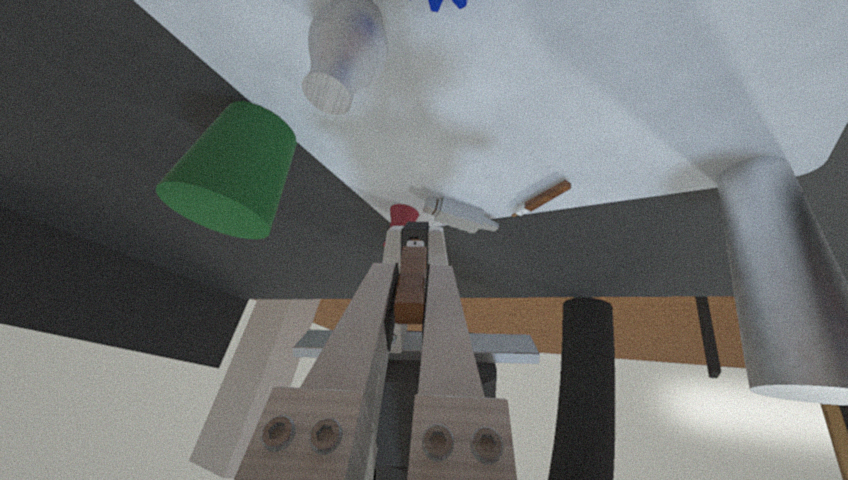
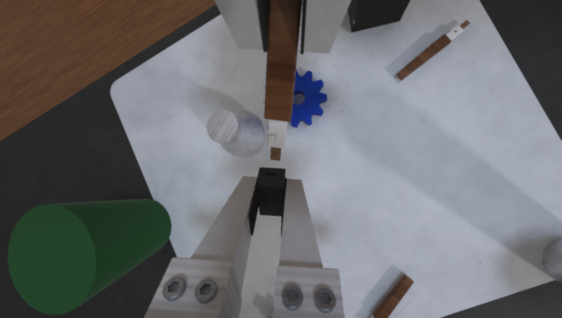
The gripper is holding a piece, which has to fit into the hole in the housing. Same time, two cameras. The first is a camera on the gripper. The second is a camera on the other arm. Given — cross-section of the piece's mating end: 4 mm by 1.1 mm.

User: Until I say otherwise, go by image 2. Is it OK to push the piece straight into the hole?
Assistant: Not yet. Swing the piece's tail end 3° left and 4° farther from the camera, pivoting on its tip. Shift the piece 0.0017 m left. Then slide it straight in.
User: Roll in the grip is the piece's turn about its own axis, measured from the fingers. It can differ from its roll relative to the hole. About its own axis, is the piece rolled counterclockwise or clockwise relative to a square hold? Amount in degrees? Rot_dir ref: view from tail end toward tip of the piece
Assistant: Hard to tell from this view: somewhere between 4° clockwise and 23° counterclockwise. I'd look again from closer, or from another side.
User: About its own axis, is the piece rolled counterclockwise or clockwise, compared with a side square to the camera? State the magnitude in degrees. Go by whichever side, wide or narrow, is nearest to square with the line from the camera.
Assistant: Can't tell exactly from this view: somewhere between 28° clockwise and 8° counterclockwise. A closer look or another angle would help.
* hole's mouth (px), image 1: (413, 238)
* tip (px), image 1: (415, 240)
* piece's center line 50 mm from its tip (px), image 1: (411, 286)
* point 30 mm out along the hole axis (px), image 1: (406, 254)
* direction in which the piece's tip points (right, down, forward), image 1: [-0.02, -0.28, 0.96]
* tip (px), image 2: (275, 159)
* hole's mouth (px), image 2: (271, 173)
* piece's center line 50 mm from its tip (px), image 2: (285, 14)
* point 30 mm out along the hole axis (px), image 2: (270, 108)
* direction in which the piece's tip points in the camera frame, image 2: [-0.09, 0.72, 0.69]
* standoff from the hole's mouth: 0.0076 m
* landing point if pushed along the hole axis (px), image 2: (275, 173)
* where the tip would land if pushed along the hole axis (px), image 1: (417, 237)
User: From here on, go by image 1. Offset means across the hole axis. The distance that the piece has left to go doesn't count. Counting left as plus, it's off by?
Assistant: -1.6 mm
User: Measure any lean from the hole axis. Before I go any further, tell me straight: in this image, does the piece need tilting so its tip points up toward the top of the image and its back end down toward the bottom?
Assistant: No
